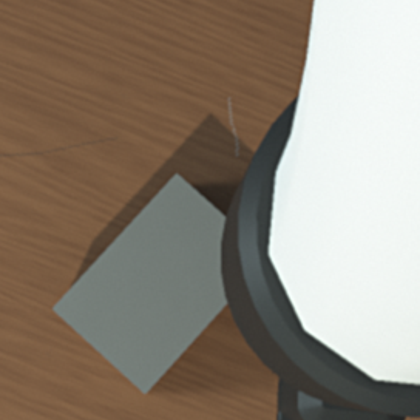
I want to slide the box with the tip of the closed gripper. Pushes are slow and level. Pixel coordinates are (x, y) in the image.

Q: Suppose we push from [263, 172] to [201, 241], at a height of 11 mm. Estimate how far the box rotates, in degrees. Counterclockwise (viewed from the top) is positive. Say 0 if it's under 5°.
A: 0
